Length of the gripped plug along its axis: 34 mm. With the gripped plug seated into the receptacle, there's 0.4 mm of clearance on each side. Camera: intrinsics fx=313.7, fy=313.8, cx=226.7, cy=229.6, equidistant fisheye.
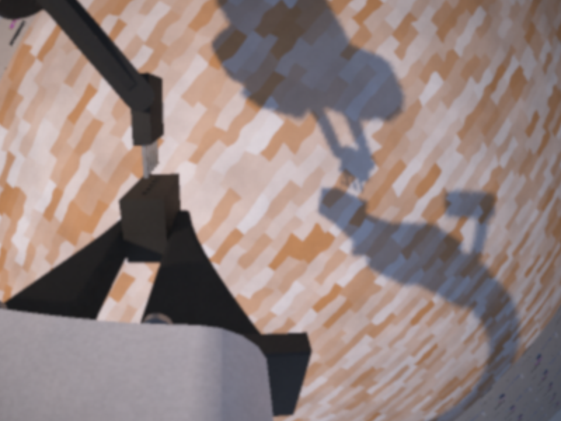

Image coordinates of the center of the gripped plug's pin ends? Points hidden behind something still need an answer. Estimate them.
(151, 170)

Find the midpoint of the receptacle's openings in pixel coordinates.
(152, 184)

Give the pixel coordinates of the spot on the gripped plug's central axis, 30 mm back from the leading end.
(147, 86)

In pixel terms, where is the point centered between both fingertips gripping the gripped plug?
(149, 106)

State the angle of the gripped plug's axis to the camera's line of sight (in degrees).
78°

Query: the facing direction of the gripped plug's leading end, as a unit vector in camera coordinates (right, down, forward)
[0.00, 0.91, 0.40]

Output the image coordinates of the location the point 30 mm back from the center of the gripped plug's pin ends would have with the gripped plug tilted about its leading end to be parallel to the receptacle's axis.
(147, 86)

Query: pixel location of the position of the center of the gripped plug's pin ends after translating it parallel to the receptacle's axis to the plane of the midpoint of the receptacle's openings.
(153, 188)

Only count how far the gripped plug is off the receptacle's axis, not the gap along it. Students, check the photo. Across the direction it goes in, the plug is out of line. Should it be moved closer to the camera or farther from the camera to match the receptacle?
Farther

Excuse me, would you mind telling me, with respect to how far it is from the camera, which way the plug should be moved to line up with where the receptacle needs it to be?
Farther from the camera

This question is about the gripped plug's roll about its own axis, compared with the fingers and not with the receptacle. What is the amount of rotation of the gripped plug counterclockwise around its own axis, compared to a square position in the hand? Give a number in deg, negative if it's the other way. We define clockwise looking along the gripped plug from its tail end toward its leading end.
-10

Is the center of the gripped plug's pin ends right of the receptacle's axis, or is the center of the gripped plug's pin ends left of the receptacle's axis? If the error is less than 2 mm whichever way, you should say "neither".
neither

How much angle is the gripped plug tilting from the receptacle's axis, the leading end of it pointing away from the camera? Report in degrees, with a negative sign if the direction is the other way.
0
